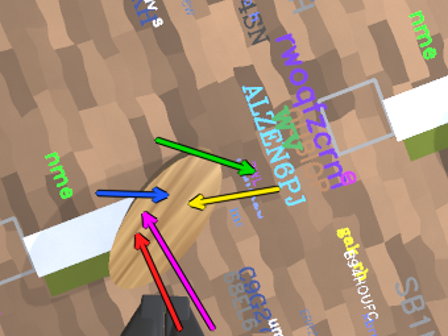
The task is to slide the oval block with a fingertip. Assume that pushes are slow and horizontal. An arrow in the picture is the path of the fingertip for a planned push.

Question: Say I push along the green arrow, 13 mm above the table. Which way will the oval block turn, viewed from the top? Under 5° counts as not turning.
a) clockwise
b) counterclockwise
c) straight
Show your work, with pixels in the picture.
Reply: The push goes from [157, 140] to [252, 170].
In the picture, it goes mostly right.
The center of mass is at [165, 214].
The push's line passes above the center of mass.
Pushing right, above the center of mass, turns it clockwise.
Answer: a
